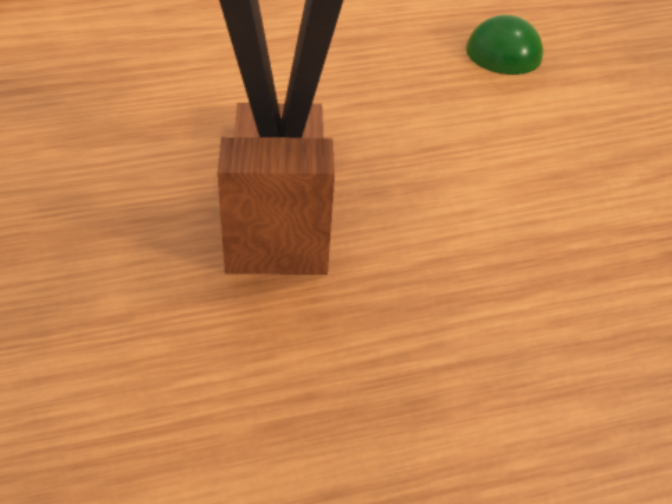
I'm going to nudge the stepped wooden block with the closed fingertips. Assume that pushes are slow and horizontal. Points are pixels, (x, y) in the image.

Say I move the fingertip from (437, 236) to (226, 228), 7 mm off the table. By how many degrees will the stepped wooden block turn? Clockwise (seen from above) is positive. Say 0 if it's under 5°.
51
